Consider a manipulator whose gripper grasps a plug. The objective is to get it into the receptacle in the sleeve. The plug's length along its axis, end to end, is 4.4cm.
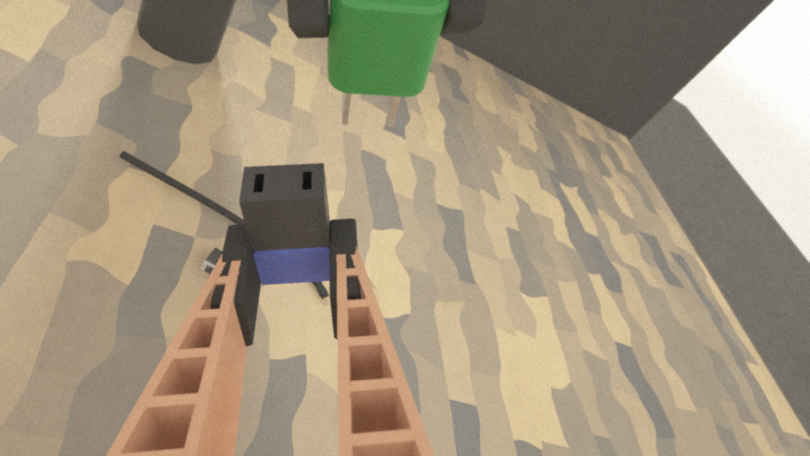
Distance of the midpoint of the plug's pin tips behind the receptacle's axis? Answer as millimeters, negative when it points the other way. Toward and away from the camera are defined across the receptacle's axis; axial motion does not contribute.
13.7

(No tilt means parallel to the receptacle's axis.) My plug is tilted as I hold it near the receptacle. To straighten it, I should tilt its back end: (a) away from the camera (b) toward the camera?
a

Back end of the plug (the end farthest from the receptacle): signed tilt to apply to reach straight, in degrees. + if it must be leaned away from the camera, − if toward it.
15°

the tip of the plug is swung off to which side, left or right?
left

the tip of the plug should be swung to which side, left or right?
right

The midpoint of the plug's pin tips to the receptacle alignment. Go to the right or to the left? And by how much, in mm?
Left, 24.3 mm

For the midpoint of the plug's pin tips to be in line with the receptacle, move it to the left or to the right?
Left
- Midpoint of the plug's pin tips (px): x=367, y=117
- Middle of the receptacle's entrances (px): x=283, y=181
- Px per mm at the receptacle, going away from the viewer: 2.5
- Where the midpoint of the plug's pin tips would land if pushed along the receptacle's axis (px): x=367, y=142
